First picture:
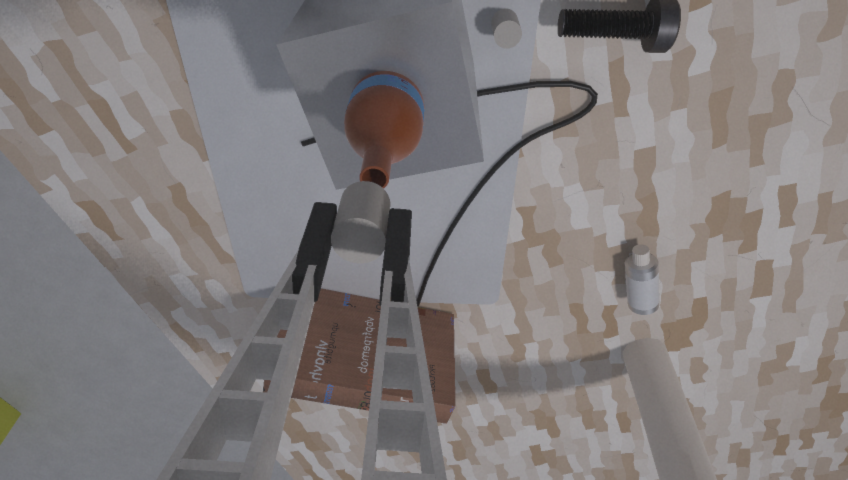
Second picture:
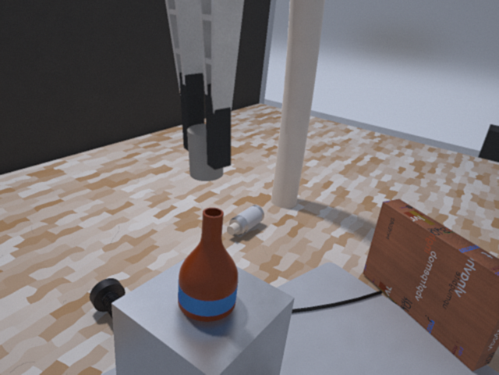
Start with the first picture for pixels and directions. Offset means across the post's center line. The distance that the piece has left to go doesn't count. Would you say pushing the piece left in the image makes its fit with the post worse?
Yes
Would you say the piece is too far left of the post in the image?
Yes
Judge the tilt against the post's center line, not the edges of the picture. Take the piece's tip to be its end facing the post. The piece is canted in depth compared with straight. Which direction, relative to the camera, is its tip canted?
Away from the camera
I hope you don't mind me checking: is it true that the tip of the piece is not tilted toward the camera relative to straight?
Yes
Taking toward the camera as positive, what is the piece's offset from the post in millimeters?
5.5 mm
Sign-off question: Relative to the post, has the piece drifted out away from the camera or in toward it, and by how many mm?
In toward the camera, 5.5 mm
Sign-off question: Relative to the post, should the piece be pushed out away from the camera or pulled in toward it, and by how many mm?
Out away from the camera, 5.5 mm
